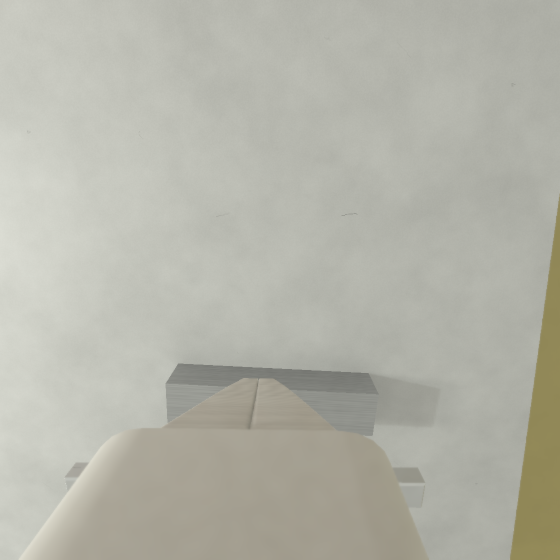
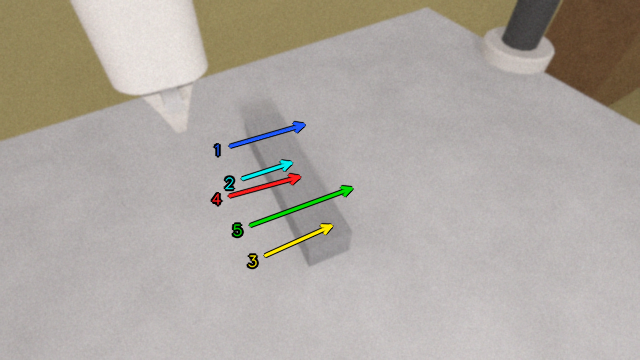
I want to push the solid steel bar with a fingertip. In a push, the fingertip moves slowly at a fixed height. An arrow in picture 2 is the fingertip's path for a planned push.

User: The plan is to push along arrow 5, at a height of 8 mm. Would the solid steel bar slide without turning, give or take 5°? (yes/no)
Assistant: no
